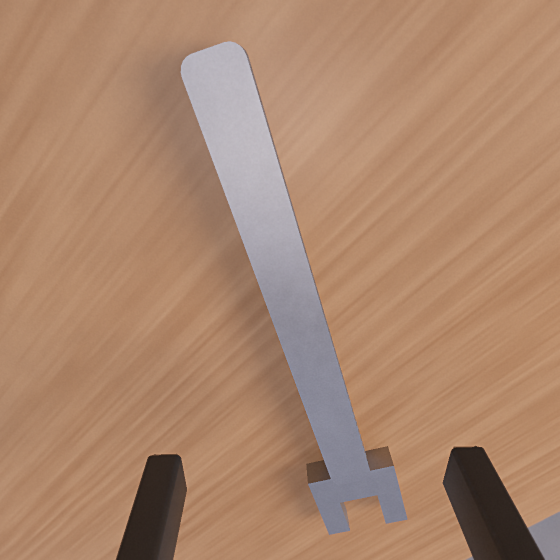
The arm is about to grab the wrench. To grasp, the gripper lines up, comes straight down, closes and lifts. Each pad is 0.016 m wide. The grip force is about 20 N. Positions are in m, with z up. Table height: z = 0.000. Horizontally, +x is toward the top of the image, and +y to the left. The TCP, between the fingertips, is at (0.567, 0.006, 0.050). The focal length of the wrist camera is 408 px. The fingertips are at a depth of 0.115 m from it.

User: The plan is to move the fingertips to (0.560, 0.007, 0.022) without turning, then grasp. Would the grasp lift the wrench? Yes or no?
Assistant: No

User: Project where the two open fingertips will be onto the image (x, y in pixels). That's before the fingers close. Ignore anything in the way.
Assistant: (198, 411) and (407, 406)

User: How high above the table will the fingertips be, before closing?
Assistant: 0.022 m

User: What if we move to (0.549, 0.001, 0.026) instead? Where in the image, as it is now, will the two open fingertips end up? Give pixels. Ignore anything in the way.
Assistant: (218, 444) and (424, 438)
